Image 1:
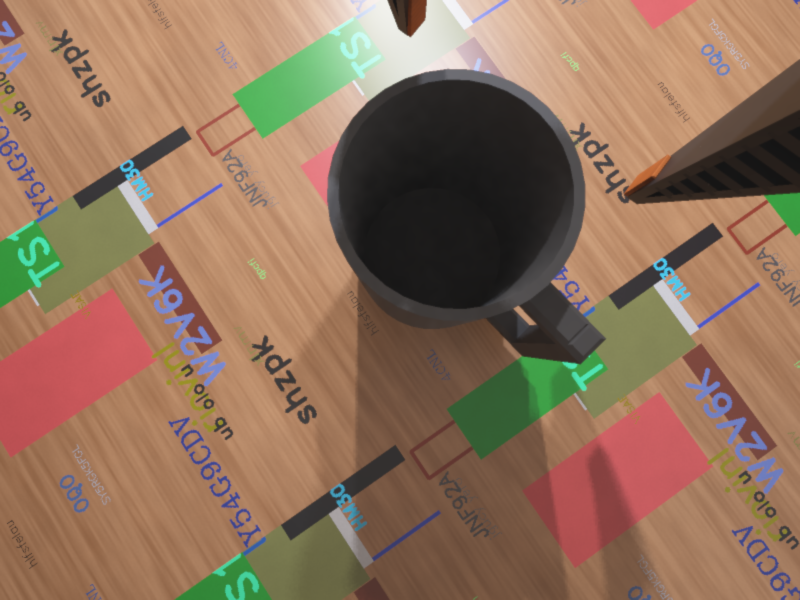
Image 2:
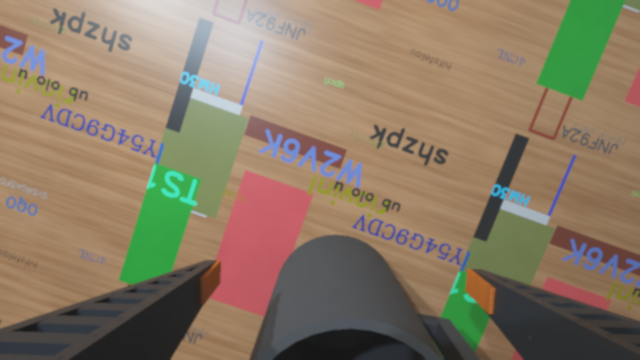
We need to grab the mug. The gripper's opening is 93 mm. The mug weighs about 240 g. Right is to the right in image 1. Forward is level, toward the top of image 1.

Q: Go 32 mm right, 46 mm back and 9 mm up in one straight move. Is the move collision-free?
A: No
